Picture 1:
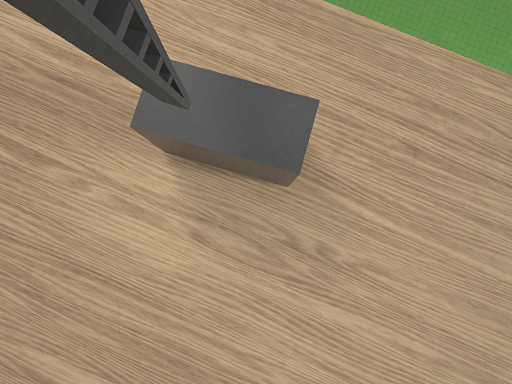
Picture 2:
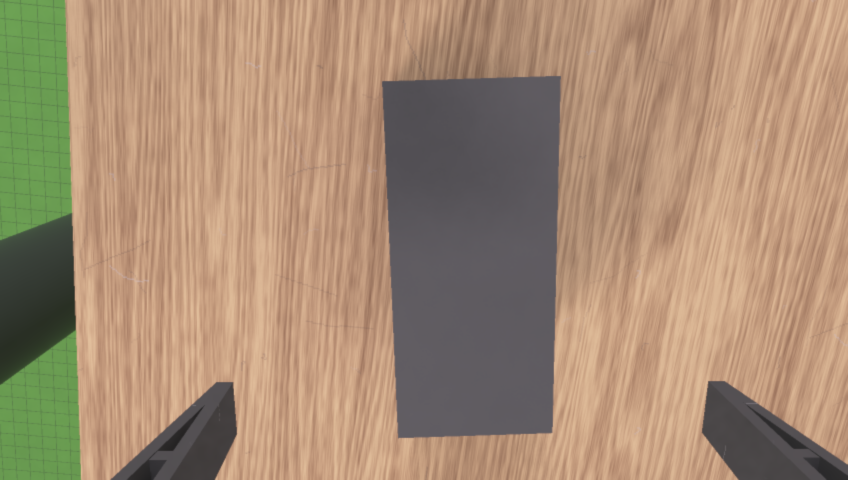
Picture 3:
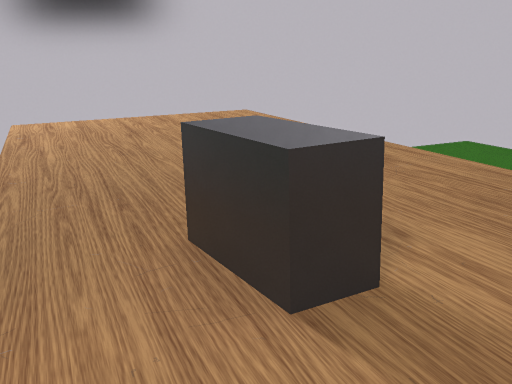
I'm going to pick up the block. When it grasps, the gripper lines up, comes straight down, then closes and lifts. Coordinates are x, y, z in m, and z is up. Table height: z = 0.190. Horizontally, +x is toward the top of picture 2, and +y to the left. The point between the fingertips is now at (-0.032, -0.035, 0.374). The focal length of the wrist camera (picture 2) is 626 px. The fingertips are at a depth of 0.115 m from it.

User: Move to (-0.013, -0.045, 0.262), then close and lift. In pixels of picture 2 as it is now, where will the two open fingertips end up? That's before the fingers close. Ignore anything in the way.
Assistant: (350, 198) and (596, 198)

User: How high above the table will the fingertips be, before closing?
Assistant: 0.072 m

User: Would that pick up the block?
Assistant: Yes.

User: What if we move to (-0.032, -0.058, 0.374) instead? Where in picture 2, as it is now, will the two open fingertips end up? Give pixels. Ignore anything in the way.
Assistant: (363, 407) and (830, 406)

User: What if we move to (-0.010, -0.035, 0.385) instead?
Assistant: (204, 319) and (752, 319)
